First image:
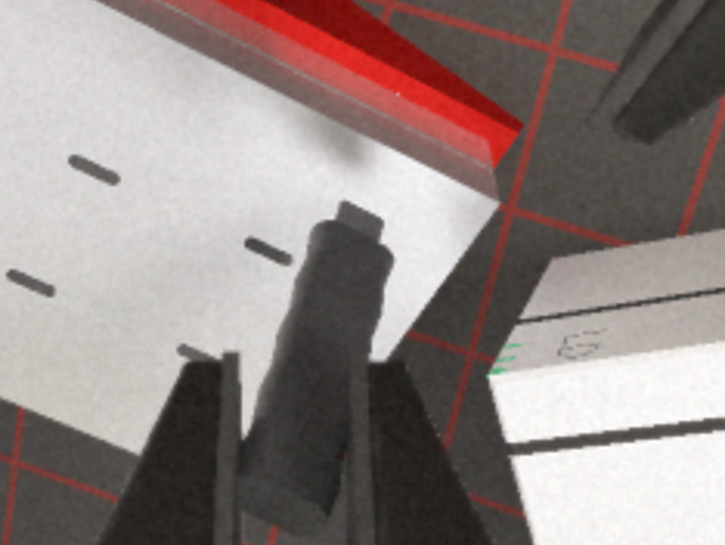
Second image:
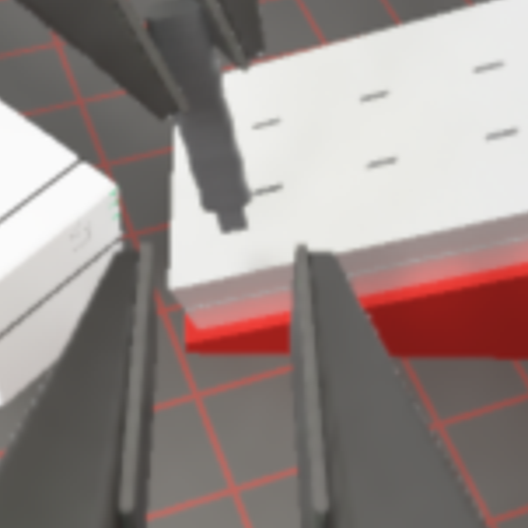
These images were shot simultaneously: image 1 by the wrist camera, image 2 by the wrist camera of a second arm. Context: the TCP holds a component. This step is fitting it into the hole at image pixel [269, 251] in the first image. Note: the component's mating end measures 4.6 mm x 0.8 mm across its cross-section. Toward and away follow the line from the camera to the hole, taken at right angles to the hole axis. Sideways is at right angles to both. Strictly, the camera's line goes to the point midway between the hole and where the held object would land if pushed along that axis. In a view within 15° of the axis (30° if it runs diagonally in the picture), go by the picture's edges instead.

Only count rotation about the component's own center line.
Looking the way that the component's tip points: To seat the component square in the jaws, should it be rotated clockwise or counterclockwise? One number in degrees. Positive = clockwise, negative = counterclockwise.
-25.2
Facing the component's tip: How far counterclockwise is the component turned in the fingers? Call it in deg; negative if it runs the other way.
25.2
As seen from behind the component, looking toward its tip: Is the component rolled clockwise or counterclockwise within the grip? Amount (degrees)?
clockwise, 25.2 degrees
